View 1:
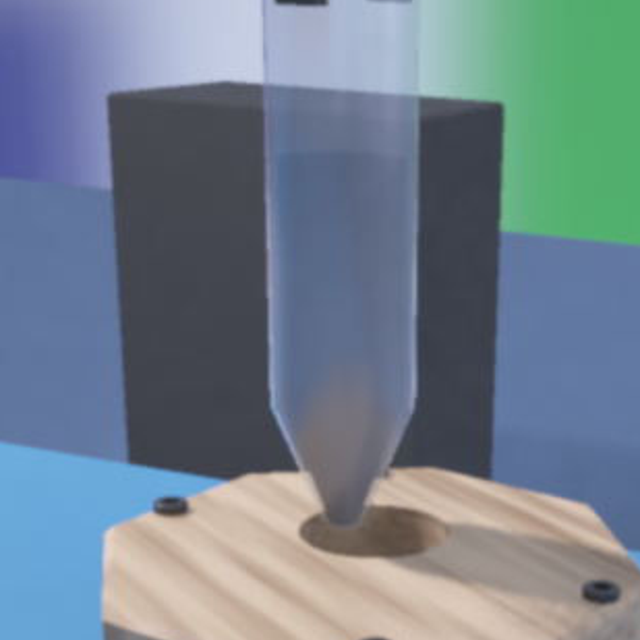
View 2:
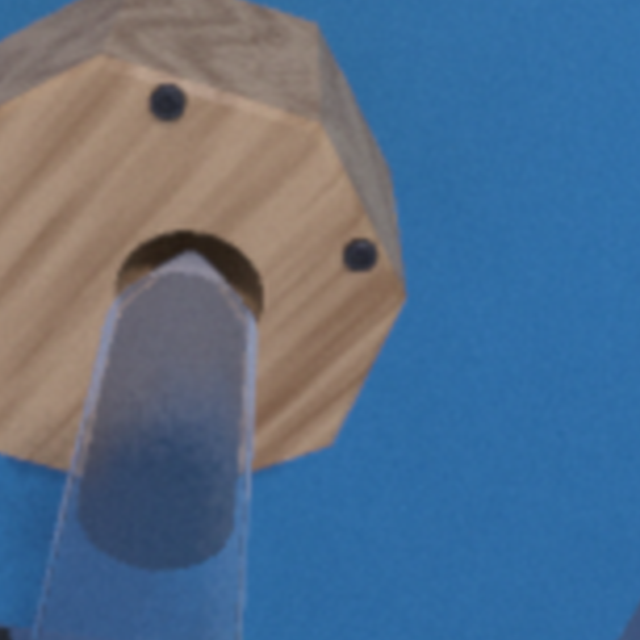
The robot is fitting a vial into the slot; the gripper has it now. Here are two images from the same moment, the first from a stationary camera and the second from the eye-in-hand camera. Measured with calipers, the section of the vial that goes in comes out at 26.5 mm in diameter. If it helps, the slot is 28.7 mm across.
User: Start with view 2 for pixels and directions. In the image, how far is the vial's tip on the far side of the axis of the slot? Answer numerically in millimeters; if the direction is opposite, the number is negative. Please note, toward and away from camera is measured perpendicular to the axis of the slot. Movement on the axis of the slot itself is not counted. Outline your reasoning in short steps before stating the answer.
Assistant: View 2: tip at (190, 268), slot at (189, 295)
View 1: tip at (343, 524), slot at (374, 530)
Let g be the gap along the axis, d the offset away from view 2's camera, and s the offset to the right in view 2
s ≈ -0.6 mm
In view 2 it looks -5.2 mm out along the axis: 0.54 g + 0.84 d = -5.2
In view 1 it looks 1.0 mm out along the axis: 0.93 g - 0.17 d + 0.32 s = 1.0
Solving: g = 0.1 mm, d = -6.3 mm
=> -6.3

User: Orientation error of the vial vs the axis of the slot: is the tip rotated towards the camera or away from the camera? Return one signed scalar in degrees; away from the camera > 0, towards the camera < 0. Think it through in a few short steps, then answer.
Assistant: Tip at (190, 268)
50 mm back along its center line: (166, 434)
If it were straight, that would be at (161, 435)
The difference has a component of 2.4 px towards the camera
At about 4.99 px/mm, that's 2.4 / 4.99 = 0.5 mm
Its rear end leans asin(0.5 / 50) = 1° that way, so its tip points away from the camera
=> 1
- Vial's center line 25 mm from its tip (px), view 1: (343, 398)
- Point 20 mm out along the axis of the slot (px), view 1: (374, 429)
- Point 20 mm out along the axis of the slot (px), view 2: (179, 355)
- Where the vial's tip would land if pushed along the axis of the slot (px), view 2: (190, 267)
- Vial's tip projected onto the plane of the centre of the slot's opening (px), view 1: (343, 525)

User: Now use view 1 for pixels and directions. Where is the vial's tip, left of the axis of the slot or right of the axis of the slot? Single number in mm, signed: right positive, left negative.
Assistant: -5.8

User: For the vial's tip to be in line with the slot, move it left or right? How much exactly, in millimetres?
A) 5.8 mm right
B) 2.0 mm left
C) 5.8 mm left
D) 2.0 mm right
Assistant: A
